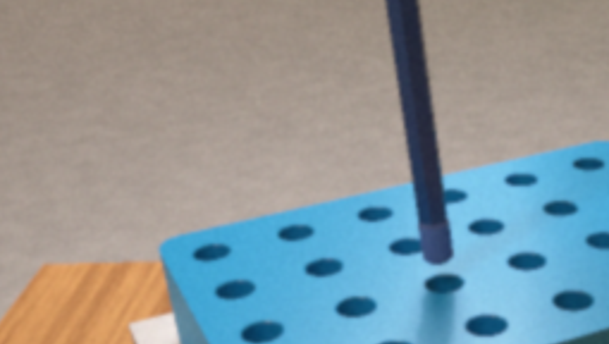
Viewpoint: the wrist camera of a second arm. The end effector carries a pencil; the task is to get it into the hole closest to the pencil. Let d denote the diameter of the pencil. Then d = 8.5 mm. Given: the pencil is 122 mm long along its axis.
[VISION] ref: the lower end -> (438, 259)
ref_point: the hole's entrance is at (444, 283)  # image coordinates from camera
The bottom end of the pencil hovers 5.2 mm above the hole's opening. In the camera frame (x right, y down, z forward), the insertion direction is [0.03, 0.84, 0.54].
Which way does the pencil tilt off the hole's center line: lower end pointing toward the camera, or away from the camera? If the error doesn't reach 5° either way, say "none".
none

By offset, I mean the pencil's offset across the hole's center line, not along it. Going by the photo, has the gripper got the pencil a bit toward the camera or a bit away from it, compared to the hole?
A bit away from the camera, 4.3 mm.

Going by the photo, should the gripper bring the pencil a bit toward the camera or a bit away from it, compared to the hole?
A bit toward the camera, 4.3 mm.

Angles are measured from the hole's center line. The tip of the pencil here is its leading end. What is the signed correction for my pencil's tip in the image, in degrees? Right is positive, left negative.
-4°

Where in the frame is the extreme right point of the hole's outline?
(464, 282)

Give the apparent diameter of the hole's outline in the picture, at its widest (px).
39 px

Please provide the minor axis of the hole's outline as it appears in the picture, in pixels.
19 px

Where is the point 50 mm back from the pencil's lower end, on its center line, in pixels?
(413, 80)

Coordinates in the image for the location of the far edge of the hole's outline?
(443, 273)

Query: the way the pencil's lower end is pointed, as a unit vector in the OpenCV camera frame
[0.10, 0.83, 0.55]

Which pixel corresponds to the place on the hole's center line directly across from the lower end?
(443, 266)

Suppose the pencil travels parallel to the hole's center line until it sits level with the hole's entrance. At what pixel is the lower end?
(439, 275)

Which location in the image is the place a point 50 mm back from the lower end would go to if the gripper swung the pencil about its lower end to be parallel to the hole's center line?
(427, 78)

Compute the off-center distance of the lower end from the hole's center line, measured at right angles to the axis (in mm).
4.4 mm
